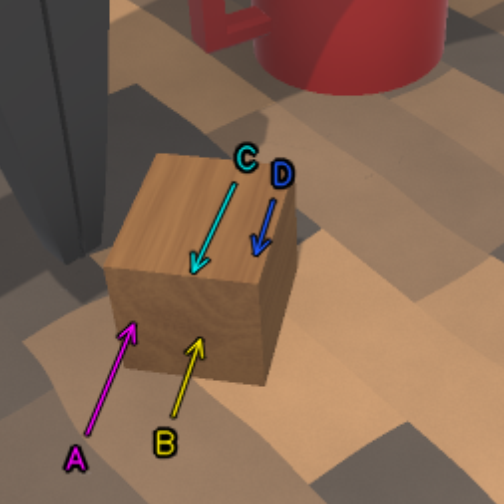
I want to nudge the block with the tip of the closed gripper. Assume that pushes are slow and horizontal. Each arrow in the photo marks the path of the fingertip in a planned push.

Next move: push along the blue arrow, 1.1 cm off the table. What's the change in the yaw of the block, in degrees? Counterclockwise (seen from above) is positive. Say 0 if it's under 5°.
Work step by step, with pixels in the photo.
The push goes from [273, 200] to [256, 254].
In the photo, it goes mostly down.
The center of mass is at [209, 267]. Projected to the push's height, it's at [212, 289].
The push's line passes right of the center of mass.
Pushing down, right of the center of mass, turns it clockwise.
Answer: -18
